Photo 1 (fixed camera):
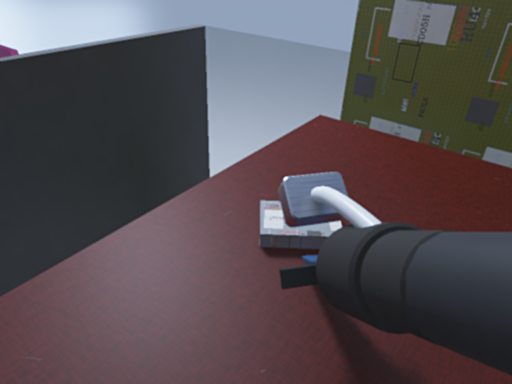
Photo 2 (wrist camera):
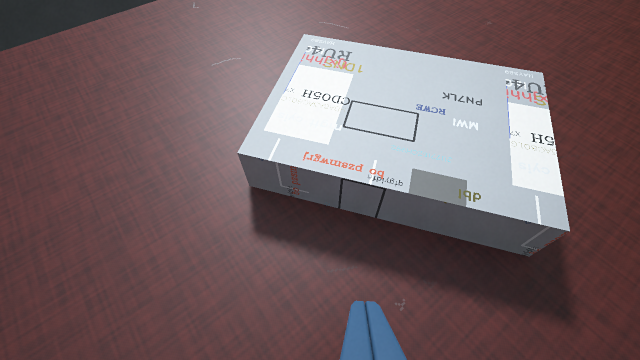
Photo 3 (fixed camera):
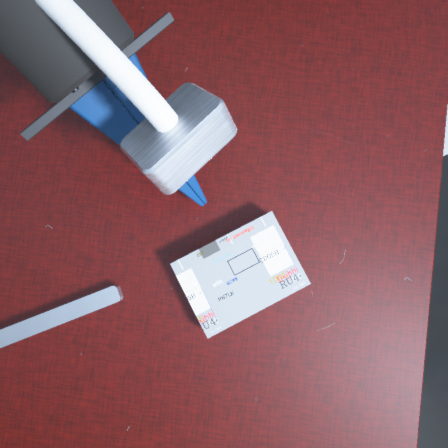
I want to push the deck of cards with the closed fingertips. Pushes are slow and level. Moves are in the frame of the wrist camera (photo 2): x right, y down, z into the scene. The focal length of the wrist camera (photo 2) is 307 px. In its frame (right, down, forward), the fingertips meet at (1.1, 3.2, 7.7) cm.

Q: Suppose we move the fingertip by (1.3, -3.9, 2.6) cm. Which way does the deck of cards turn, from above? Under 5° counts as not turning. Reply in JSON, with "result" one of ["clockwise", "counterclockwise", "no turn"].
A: {"result": "no turn"}

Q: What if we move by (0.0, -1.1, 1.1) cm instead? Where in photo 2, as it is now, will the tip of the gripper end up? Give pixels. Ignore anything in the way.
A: (358, 254)

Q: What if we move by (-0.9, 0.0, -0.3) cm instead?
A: (329, 312)
